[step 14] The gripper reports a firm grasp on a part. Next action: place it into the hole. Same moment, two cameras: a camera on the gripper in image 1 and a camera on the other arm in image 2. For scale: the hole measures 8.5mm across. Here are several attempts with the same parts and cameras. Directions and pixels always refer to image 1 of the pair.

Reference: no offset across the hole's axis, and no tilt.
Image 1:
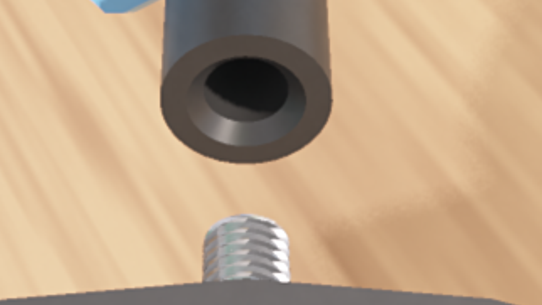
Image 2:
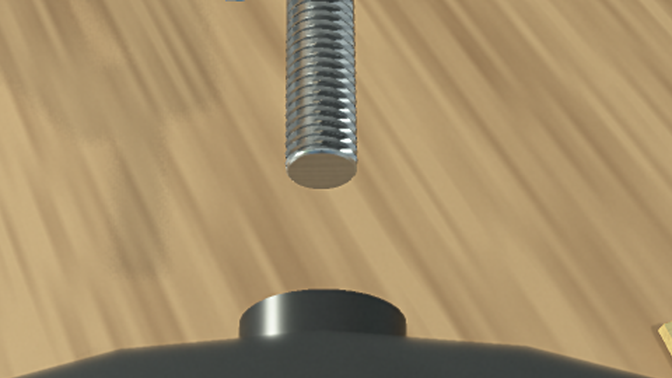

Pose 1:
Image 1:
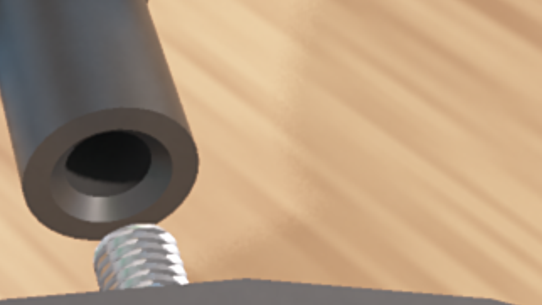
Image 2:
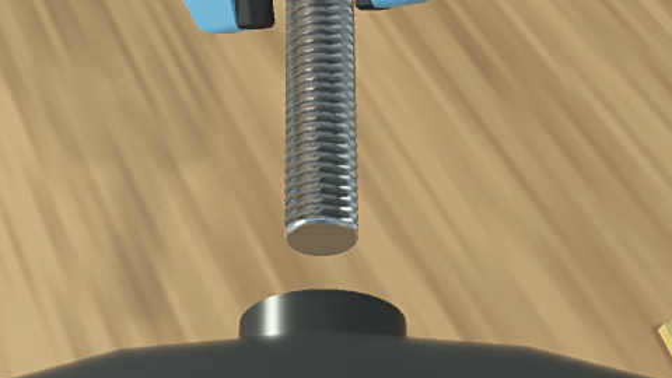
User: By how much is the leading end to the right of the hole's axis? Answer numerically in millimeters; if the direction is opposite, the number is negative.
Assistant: 0.0
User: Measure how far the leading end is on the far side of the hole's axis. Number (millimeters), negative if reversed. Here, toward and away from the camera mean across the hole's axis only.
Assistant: 0.0
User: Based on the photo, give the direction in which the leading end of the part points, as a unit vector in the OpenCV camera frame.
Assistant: [-0.24, -0.74, 0.63]

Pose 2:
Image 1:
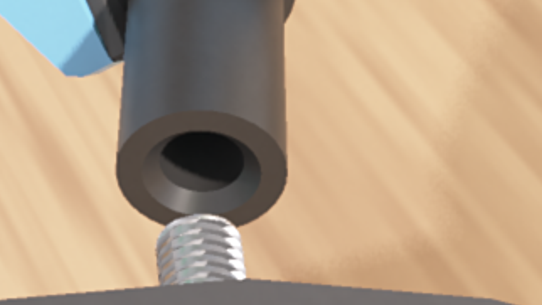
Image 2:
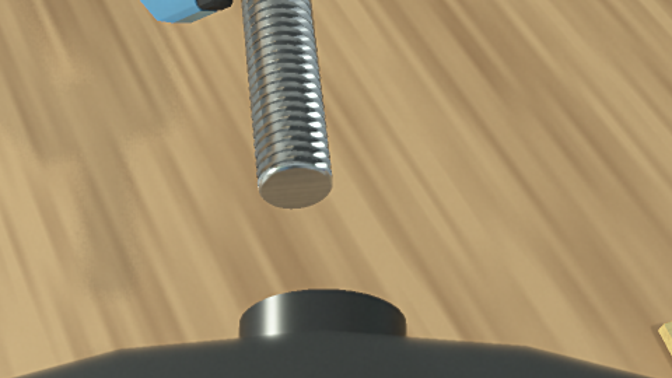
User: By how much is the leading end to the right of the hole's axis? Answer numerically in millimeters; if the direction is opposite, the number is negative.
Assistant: -0.2
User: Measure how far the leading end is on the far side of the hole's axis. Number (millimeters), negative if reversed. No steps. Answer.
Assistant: -5.0
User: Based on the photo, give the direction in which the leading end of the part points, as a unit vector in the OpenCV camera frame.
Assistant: [-0.10, -0.77, 0.63]

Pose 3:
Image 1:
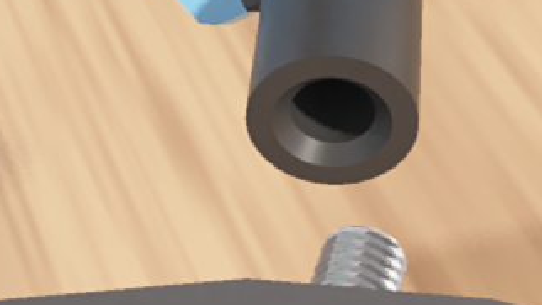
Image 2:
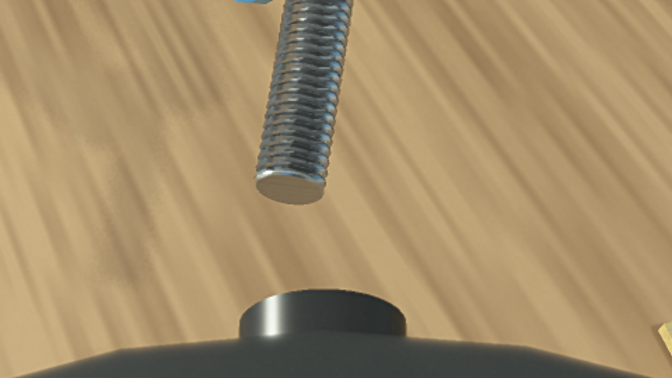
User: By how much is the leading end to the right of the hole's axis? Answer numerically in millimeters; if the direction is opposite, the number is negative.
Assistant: 4.0
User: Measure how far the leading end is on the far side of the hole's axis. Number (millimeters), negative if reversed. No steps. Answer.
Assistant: -0.2
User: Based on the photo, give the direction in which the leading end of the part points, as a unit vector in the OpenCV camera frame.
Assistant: [0.28, -0.73, 0.62]

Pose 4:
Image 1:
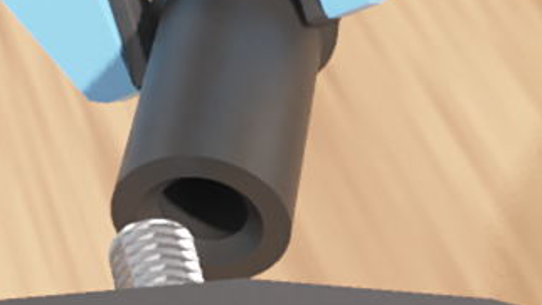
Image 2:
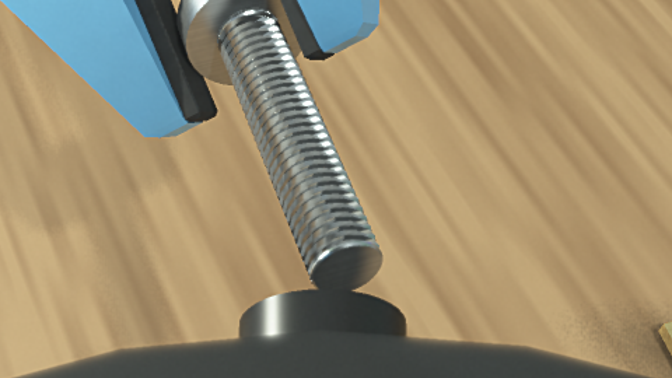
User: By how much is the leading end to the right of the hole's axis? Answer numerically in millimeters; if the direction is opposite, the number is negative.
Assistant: -4.0
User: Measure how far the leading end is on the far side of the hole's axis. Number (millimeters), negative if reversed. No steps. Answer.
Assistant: -0.6
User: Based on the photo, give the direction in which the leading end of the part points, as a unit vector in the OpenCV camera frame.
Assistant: [-0.21, -0.76, 0.62]

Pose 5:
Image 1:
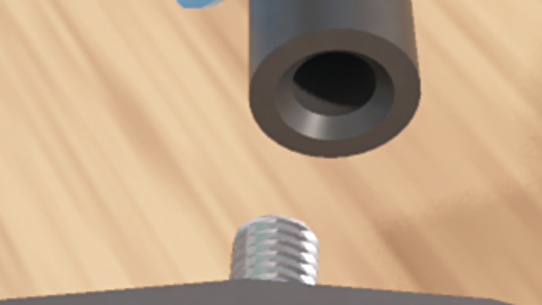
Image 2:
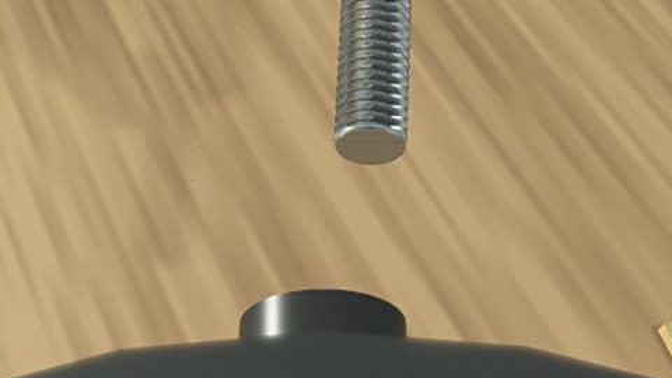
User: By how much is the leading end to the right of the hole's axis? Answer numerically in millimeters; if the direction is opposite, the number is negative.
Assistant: -6.0
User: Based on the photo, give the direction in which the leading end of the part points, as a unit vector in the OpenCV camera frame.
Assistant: [0.08, -0.77, 0.63]
